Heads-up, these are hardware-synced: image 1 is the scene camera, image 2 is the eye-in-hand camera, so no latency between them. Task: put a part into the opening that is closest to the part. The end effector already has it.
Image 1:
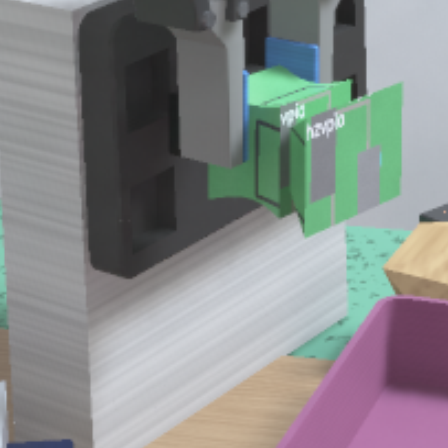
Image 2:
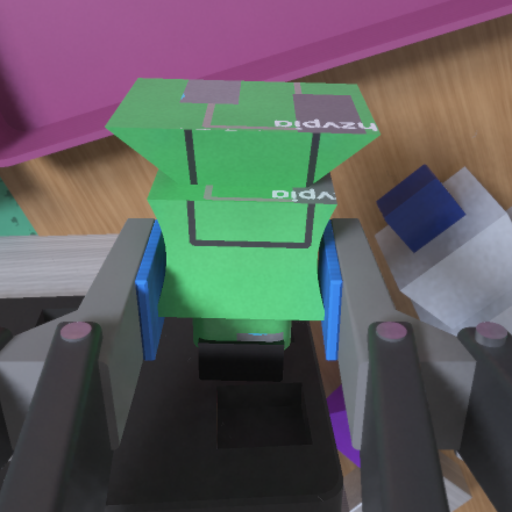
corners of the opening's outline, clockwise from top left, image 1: x=124, y=66, x=168, y=47, x=171, y=113, x=127, y=134

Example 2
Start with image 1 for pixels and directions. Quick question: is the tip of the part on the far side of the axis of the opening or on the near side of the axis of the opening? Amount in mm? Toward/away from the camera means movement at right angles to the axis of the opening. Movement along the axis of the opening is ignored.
7 mm to the far side

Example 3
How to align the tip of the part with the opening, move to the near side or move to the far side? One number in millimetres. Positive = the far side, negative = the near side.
-7
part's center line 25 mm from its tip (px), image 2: x=243, y=264
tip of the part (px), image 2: x=241, y=356

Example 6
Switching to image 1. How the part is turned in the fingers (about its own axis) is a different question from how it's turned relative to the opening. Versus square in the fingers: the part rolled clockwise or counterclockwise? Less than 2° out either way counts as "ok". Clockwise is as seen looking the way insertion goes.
ok

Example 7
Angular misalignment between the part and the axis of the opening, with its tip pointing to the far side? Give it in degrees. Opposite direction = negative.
1
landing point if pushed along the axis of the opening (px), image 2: x=242, y=394
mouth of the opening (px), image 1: x=148, y=90
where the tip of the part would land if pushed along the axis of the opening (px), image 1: x=158, y=109
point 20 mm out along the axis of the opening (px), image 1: x=201, y=102

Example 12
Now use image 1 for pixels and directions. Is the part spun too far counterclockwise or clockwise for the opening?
Clockwise

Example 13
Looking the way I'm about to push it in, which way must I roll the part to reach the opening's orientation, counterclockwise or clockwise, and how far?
Counterclockwise, 4°.
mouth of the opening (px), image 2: x=261, y=413
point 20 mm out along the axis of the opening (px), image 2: x=261, y=344

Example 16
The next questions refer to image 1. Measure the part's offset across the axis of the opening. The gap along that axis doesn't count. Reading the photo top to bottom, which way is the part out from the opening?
Toward the bottom

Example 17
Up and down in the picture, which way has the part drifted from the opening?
Down
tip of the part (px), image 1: x=187, y=116
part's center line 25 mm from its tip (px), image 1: x=254, y=132
